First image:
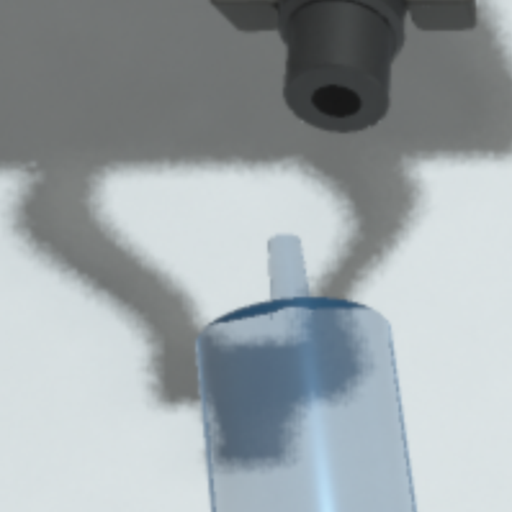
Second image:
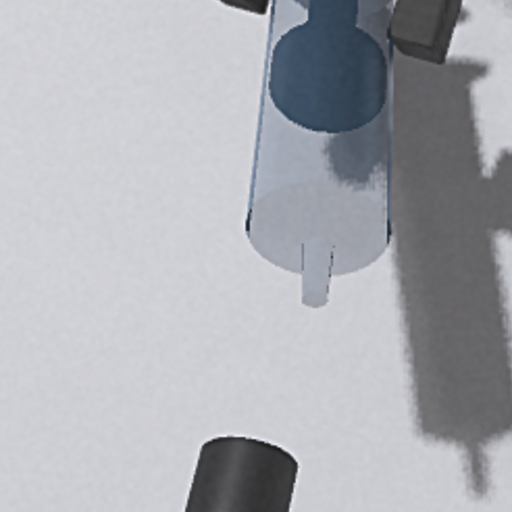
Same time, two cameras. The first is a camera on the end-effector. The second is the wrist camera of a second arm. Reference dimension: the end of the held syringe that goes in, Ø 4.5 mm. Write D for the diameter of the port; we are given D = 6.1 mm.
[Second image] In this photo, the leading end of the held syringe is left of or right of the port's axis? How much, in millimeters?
right, 3.7 mm

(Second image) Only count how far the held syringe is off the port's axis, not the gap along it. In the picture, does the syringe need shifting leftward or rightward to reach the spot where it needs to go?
It needs shifting leftward.

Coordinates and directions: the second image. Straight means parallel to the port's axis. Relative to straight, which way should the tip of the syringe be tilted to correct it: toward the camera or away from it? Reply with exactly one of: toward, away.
away

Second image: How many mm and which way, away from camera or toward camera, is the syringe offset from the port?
3.4 mm toward the camera.

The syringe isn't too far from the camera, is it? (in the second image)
No, it isn't.

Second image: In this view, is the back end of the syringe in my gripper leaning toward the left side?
Yes

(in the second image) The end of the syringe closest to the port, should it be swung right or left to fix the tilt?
It should be swung left.
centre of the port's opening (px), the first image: [336, 101]
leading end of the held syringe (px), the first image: [284, 241]
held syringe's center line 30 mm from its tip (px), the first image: [312, 485]
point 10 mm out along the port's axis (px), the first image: [332, 165]
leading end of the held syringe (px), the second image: [314, 299]
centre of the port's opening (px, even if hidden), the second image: [250, 455]
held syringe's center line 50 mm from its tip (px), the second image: [329, 61]
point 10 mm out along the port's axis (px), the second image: [266, 387]
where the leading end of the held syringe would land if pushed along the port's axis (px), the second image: [280, 452]
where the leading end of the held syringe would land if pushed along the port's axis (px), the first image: [297, 87]
